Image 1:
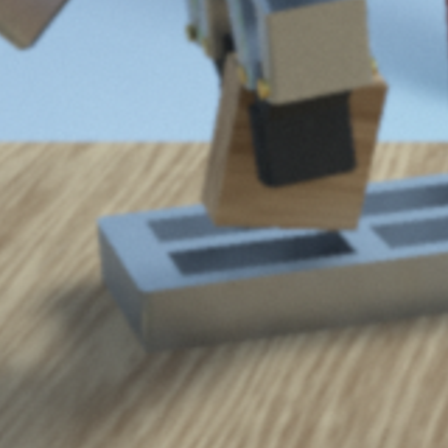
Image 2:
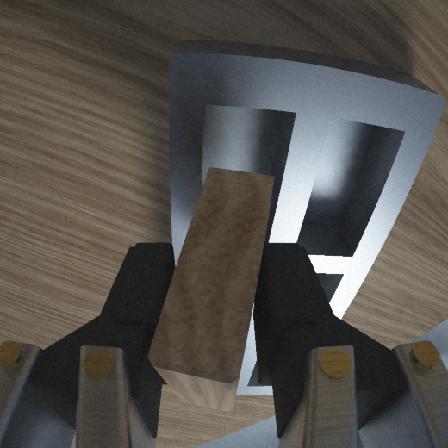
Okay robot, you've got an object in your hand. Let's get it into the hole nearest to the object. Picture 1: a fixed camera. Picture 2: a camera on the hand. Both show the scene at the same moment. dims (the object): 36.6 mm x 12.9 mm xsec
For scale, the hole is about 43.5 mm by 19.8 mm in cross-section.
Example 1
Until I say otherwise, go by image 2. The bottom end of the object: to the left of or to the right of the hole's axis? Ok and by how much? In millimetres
Left, 0.9 mm
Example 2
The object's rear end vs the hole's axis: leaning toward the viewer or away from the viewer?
Away
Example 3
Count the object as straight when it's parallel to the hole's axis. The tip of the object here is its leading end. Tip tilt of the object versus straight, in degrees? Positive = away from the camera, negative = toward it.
-10°
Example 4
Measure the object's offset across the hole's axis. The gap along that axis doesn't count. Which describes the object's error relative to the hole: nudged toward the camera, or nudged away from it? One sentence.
It's nudged away from the camera.
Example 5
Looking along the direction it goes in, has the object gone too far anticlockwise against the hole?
Yes
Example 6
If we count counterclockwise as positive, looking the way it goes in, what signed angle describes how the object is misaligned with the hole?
4°
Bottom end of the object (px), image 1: [278, 218]
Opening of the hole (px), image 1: [261, 252]
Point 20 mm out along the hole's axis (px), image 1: [256, 173]
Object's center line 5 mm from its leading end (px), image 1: [281, 200]
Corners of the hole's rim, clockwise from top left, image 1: [166, 252], [337, 230], [358, 253], [182, 276]
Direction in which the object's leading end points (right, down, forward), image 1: [-0.20, 0.85, 0.49]
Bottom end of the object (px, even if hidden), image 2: [239, 225]
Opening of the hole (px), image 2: [240, 189]
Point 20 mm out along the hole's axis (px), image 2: [245, 246]
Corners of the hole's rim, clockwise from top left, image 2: [204, 104], [296, 112], [266, 252], [198, 249]
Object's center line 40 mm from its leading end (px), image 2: [200, 394]
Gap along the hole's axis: 8.2 mm
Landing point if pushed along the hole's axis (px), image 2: [238, 204]
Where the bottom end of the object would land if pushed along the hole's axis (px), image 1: [280, 250]
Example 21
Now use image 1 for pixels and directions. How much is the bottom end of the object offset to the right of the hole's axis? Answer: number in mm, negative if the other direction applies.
4.5
